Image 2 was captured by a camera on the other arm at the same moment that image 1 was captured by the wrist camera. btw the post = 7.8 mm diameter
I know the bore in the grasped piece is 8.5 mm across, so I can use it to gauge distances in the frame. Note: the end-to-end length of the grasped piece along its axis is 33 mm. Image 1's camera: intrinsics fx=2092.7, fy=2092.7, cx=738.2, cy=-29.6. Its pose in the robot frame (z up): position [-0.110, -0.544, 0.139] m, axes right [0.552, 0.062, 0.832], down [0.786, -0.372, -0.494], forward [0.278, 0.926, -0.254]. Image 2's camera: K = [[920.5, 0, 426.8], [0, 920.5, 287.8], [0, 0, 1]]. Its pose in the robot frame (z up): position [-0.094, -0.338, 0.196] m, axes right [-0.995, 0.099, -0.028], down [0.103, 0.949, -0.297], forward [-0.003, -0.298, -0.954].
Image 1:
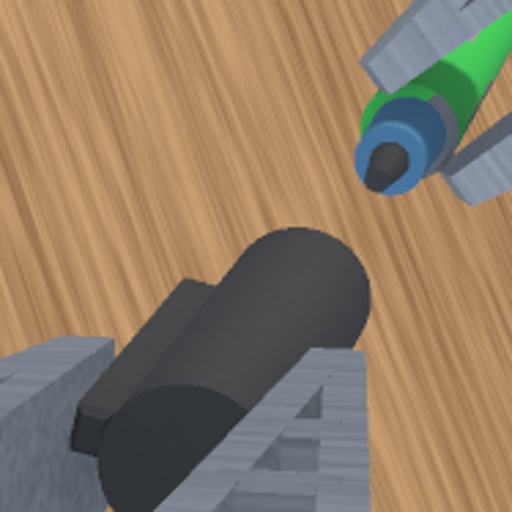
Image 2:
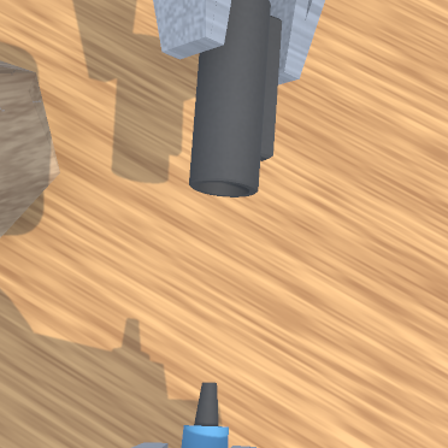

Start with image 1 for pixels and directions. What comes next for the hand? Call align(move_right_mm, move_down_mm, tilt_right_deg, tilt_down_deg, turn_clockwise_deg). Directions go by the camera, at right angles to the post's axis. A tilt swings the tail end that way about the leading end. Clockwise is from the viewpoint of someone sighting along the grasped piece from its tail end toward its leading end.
align(0.0, 0.0, 0, 0, 0)
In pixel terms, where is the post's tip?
x=376, y=180
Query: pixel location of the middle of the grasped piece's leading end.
x=301, y=294
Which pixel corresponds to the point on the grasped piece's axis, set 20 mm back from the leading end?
x=237, y=390
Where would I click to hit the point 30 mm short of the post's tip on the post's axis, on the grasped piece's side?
x=306, y=286
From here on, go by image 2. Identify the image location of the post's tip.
x=209, y=382
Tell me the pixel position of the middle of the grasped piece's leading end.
x=223, y=189
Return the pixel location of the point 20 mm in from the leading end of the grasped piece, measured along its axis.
x=232, y=74
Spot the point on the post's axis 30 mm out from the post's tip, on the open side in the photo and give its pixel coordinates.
x=222, y=200
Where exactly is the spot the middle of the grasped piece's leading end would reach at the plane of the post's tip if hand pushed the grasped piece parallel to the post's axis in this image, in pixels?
x=209, y=382
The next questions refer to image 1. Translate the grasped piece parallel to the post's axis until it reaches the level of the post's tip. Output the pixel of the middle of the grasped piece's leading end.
x=376, y=180
